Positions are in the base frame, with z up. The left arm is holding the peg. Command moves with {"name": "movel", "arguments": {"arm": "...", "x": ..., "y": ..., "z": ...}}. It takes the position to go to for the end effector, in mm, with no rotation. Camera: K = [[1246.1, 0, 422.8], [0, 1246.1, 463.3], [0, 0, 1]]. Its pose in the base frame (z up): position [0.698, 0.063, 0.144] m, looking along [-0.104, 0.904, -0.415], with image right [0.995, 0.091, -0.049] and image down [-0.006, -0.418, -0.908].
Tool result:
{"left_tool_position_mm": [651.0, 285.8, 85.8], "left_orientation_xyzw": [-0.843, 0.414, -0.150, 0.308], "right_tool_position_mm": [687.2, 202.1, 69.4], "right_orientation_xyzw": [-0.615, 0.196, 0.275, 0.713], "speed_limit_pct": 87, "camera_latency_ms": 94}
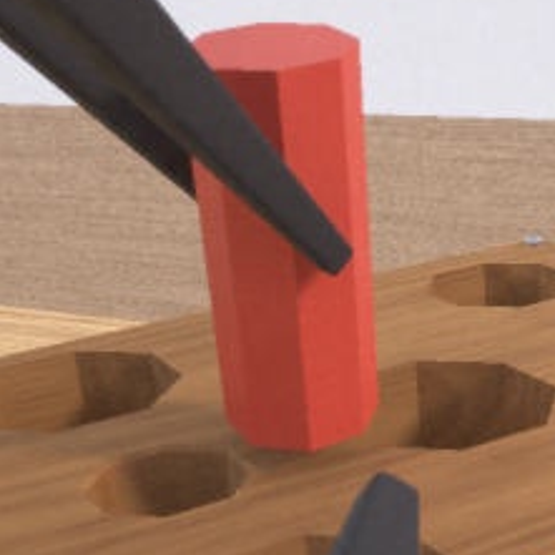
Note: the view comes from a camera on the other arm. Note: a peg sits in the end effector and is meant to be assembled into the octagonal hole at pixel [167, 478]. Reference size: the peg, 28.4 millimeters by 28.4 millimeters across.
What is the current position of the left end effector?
[651.0, 285.8, 85.8]
